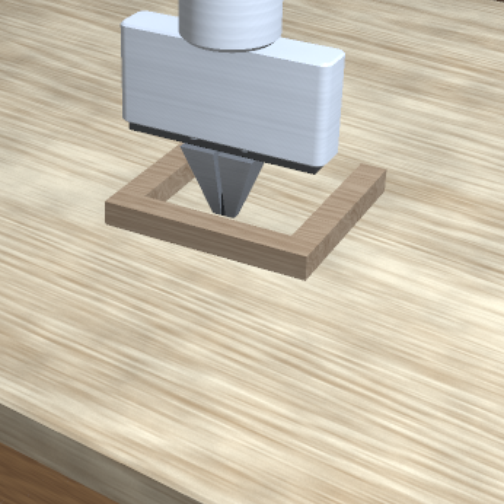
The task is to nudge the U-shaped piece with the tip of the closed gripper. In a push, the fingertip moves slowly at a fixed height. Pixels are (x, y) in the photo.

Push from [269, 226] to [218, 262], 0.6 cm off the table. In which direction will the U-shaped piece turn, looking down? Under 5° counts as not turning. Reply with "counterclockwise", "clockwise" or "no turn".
clockwise
